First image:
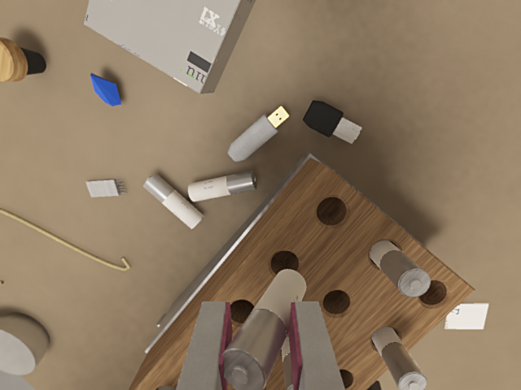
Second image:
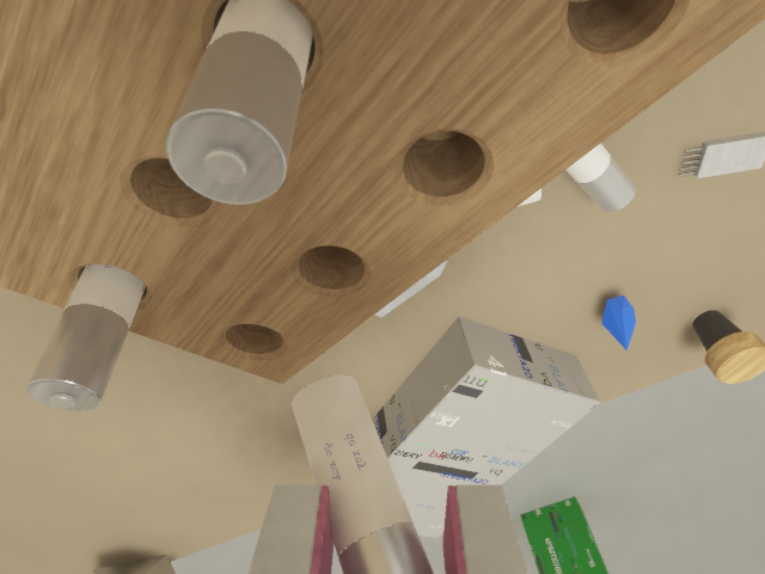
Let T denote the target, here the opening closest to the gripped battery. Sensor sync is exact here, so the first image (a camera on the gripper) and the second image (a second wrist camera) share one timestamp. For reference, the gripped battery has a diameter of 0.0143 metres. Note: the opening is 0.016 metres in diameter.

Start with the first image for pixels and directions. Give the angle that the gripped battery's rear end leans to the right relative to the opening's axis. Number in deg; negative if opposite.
-21
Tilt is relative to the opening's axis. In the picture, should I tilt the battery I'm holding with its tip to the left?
Yes
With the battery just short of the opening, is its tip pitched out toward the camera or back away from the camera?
Back away from the camera
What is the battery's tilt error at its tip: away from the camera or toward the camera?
The tip is off by 5° away from the camera.
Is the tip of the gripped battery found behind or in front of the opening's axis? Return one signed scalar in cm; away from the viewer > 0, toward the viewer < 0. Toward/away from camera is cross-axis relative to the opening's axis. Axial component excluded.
-0.6
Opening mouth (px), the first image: (284, 265)
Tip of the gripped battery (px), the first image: (290, 283)
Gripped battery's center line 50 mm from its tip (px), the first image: (241, 372)
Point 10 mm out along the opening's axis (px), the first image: (286, 274)
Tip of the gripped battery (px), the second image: (324, 393)
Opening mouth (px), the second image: (331, 273)
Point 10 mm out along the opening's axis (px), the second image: (328, 306)
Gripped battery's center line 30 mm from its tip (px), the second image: (375, 537)
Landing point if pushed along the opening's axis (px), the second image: (333, 288)
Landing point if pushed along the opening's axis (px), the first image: (285, 255)
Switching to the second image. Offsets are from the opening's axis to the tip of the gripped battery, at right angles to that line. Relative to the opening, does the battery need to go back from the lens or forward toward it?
Forward toward the lens, 6 mm.
